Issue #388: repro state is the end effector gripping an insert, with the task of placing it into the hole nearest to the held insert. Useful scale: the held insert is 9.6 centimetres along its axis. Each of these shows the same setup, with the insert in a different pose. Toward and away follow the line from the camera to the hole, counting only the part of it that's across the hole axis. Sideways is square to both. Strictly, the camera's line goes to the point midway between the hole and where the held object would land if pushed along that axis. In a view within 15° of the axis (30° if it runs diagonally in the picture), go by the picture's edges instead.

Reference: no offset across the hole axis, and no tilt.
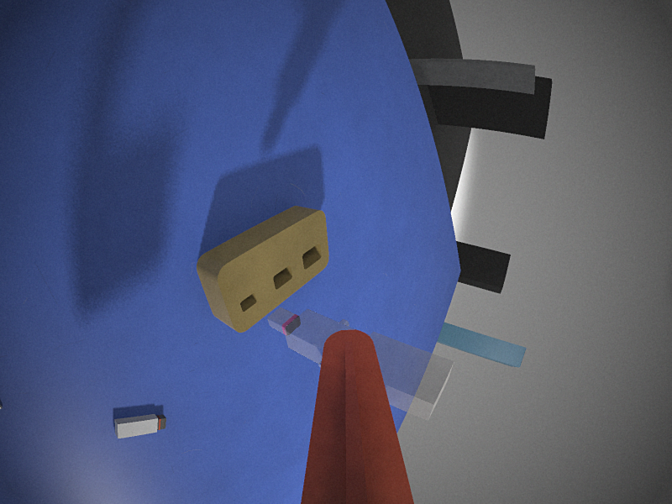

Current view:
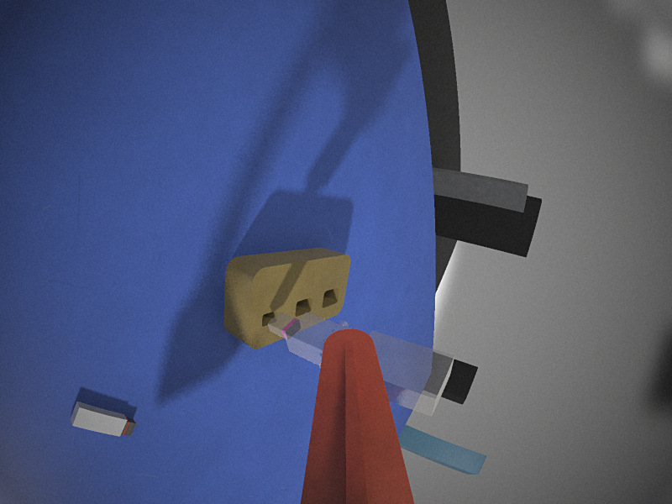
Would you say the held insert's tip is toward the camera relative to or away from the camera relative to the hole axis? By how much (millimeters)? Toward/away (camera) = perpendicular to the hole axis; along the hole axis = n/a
0 mm
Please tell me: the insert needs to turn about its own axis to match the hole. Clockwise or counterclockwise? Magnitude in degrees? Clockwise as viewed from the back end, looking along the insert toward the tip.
Clockwise, 22°
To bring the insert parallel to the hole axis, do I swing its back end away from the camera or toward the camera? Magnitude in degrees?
Away, 2°
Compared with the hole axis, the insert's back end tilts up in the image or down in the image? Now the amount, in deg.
Up, 3°
